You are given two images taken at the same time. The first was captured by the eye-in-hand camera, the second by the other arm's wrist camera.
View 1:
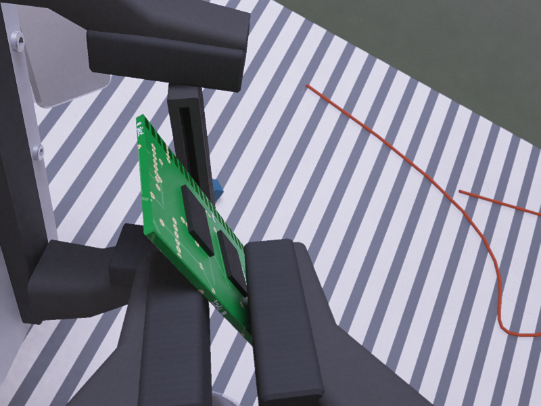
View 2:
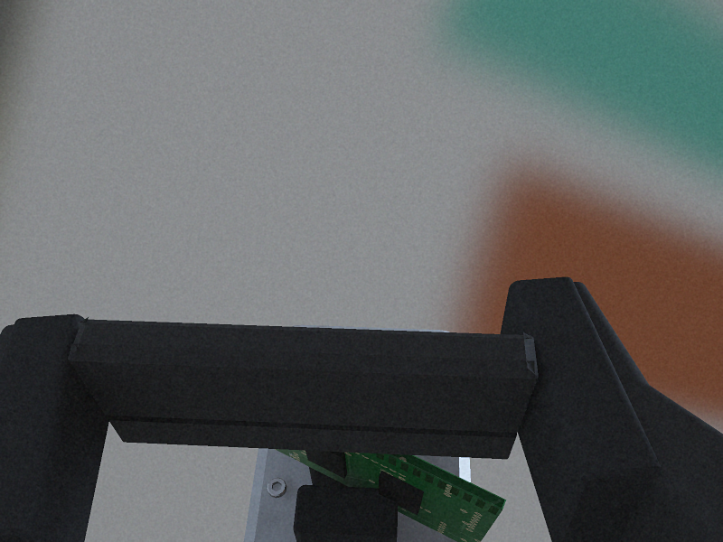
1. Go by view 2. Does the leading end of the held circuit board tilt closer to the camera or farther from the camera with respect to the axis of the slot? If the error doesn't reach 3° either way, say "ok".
closer
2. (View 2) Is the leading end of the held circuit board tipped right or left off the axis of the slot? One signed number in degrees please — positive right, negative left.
-1
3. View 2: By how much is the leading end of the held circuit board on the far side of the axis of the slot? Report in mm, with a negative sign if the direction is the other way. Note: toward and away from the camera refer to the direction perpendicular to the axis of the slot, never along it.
1
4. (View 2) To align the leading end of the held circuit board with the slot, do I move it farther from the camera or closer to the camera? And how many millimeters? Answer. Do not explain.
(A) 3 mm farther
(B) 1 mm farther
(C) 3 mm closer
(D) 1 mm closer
D
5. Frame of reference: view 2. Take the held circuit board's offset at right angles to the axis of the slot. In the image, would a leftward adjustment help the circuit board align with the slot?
Yes
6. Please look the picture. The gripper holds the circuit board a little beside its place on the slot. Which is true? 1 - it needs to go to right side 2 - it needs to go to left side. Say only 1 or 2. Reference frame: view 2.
2
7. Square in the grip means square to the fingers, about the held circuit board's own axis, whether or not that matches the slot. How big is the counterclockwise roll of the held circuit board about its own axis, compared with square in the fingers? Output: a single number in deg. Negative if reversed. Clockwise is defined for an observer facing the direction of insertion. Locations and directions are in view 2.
23
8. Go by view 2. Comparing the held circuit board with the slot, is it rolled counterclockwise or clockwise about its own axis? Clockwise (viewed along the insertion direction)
counterclockwise
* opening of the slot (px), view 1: [198, 208]
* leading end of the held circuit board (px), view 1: [206, 202]
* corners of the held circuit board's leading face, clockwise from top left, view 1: [137, 119], [144, 115], [258, 264], [252, 267]
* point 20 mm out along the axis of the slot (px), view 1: [198, 275]
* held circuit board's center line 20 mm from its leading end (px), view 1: [221, 270]
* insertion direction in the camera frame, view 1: [-0.12, -0.64, 0.76]
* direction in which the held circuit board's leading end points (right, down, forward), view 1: [-0.23, -0.63, 0.74]
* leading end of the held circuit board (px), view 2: [343, 427]
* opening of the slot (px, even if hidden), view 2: [314, 431]
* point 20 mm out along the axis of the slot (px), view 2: [323, 483]
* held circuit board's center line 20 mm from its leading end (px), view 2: [348, 465]
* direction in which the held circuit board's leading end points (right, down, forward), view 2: [-0.01, -0.53, -0.85]
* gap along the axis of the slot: 3 mm
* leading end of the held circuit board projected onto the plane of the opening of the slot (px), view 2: [343, 418]
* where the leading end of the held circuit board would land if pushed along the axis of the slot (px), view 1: [206, 194]
